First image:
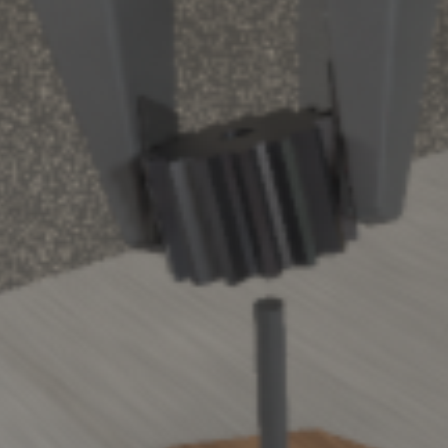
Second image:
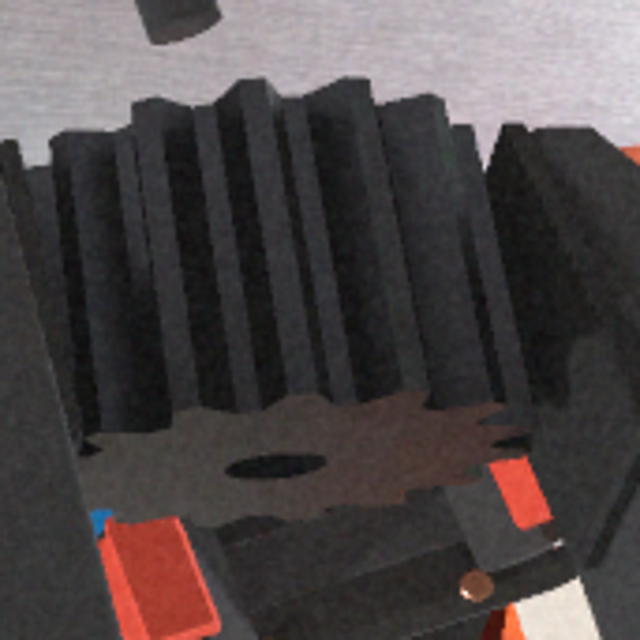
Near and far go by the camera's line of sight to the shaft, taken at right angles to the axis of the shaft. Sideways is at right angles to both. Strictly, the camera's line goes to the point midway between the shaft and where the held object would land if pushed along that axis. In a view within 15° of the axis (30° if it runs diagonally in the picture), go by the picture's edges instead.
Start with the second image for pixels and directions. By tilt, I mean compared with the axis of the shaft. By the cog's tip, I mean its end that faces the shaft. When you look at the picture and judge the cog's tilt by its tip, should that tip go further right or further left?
The tip should go further left.

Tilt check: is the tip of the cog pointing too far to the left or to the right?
right

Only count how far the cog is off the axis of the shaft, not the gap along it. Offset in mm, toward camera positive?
-2.2 mm

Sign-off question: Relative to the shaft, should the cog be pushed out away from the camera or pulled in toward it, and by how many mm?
In toward the camera, 2.2 mm

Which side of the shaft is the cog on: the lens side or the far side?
the far side

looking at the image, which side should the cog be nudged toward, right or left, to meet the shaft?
right

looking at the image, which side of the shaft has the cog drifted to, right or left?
left

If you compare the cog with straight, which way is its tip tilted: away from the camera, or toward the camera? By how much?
Away from the camera, 10 degrees

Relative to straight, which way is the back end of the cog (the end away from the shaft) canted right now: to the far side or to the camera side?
Camera side
